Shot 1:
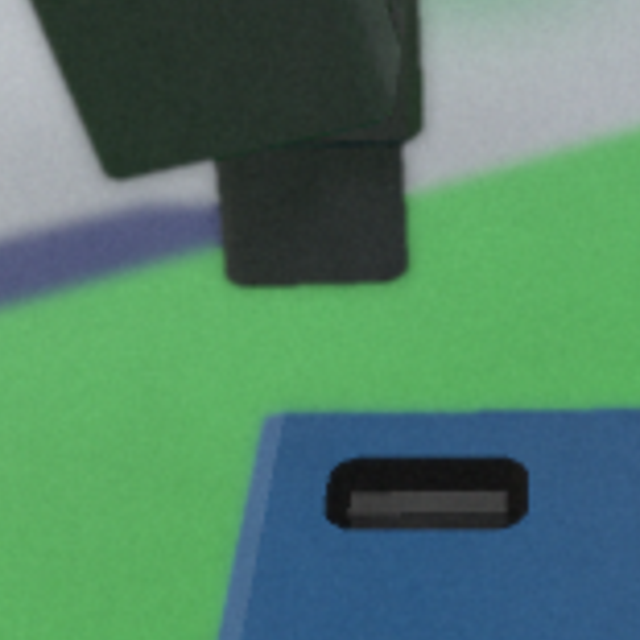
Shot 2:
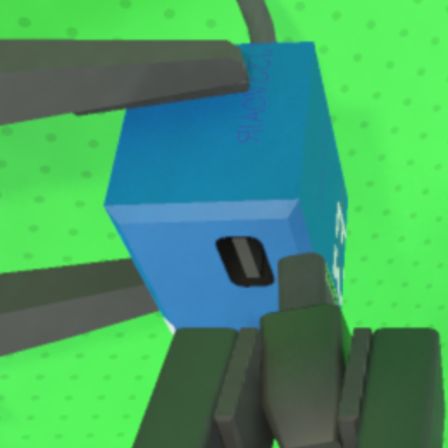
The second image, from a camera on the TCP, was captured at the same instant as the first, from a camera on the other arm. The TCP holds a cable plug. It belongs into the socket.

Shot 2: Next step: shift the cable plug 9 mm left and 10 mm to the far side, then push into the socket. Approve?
Not yet. Swing the cable plug's back end 6° left, pivoting on its tip. Turn it 4° clockwise, as seen from its back end. Then make that move, and guide it straight in.
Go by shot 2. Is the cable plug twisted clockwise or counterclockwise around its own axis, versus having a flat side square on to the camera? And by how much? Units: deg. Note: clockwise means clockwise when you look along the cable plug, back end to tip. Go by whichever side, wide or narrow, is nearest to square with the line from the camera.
12° counterclockwise
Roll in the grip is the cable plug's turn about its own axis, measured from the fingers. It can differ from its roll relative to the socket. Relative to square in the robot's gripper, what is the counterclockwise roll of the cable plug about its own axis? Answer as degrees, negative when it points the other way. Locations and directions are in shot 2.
4
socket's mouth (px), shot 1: (426, 492)
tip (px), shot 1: (317, 266)
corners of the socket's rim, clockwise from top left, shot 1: (331, 456), (528, 454), (529, 529), (319, 531)
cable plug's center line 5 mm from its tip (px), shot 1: (312, 195)
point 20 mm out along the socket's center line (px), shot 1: (409, 212)
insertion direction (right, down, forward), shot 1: [0.03, 0.90, 0.44]
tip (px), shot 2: (308, 279)
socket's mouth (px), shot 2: (245, 262)
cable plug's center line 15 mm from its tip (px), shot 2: (313, 365)
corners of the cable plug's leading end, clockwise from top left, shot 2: (273, 256), (321, 249), (340, 299), (296, 306)
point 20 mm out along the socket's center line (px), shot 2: (231, 370)
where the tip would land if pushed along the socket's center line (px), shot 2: (312, 229)
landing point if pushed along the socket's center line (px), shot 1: (329, 382)
